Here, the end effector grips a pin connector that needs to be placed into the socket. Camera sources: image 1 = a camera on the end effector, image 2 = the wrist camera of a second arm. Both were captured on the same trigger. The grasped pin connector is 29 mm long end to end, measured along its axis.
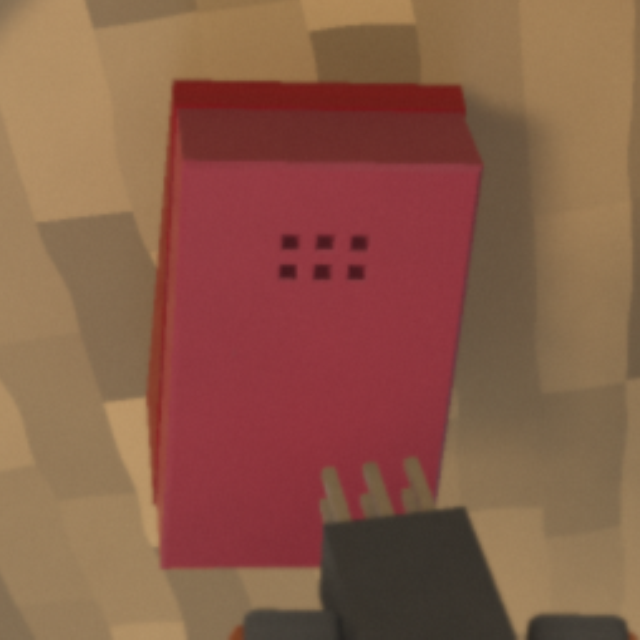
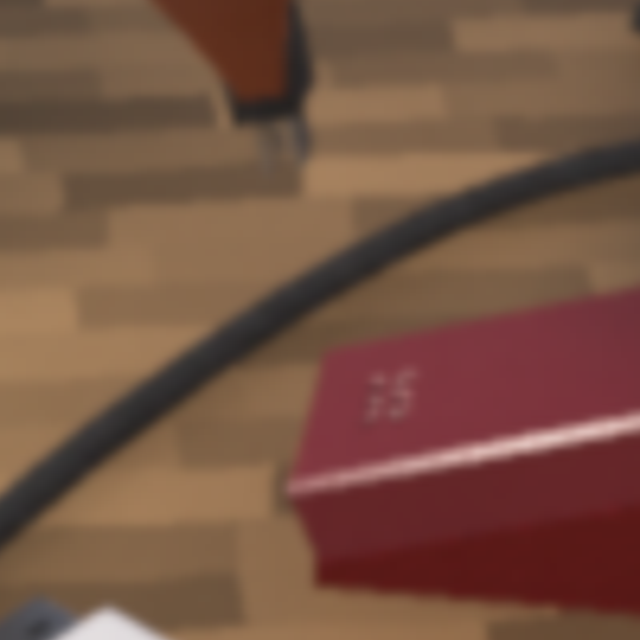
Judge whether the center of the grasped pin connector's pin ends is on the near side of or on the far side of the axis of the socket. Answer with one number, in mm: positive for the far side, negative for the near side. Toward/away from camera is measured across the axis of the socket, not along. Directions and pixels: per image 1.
0
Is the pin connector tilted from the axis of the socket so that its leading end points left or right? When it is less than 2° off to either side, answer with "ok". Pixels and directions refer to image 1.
left
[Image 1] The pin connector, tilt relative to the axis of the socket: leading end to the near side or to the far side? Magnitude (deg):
near side, 7°
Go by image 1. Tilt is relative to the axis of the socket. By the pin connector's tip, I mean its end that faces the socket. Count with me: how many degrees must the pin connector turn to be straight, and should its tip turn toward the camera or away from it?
7 degrees, away from the camera.
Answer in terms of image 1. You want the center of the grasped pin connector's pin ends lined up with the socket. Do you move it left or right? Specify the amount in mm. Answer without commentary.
right, 1 mm
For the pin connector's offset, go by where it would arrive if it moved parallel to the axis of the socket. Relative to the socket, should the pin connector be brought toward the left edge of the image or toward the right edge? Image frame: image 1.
It should be brought toward the right edge.
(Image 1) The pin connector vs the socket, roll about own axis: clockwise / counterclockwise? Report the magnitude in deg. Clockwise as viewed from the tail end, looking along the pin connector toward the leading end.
counterclockwise, 3°
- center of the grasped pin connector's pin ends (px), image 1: (368, 482)
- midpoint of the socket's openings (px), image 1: (324, 258)
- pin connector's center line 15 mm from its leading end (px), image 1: (416, 626)
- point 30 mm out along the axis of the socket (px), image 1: (368, 450)
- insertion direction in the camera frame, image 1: [-0.08, -0.43, 0.90]
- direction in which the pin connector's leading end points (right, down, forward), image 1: [-0.18, -0.51, 0.84]
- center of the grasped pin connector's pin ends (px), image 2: (289, 162)
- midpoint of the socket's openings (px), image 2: (386, 400)
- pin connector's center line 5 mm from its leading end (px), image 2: (280, 121)
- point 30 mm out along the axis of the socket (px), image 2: (305, 192)
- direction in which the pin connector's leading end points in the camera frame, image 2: [0.21, 0.83, 0.52]
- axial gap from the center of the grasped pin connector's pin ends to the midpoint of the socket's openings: 34 mm
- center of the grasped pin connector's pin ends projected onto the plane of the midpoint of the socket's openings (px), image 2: (384, 403)
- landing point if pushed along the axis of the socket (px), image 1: (318, 256)
